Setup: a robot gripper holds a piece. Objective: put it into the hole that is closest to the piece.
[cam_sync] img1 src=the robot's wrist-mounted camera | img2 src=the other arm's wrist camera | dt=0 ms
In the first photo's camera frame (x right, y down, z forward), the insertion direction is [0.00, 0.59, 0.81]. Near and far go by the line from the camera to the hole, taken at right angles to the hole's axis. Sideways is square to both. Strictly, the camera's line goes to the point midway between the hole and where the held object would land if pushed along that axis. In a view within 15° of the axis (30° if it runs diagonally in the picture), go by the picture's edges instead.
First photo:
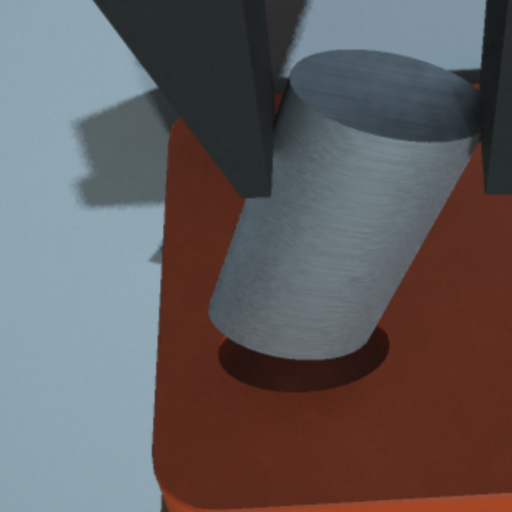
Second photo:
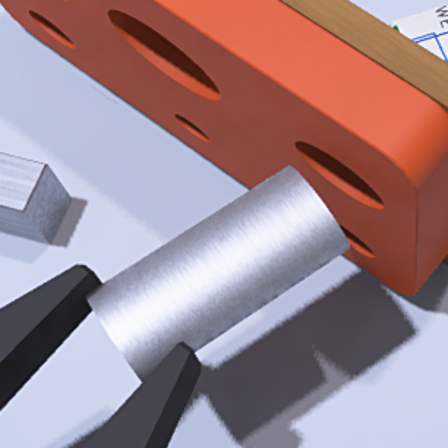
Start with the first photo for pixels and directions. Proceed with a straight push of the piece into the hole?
Not yet. Swing the piece's tail end 16° left, pivoting on its leading end. Twist it 3° counterclockwise, as seen from its tail end. Shift the piece 1.6 mm right. Then guide it straight in.
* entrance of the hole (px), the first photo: (303, 348)
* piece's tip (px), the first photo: (291, 319)
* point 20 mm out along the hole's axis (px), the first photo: (297, 289)
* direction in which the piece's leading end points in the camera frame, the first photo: [-0.29, 0.58, 0.76]
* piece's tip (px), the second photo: (319, 206)
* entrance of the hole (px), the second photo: (339, 175)
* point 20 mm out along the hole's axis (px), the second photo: (290, 230)
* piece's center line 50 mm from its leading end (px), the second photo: (151, 316)
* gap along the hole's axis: 10.3 mm
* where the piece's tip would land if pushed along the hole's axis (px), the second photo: (343, 178)
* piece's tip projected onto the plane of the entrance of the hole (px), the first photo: (294, 348)

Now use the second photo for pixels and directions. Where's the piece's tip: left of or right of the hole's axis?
right

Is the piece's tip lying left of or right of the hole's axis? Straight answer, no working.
right
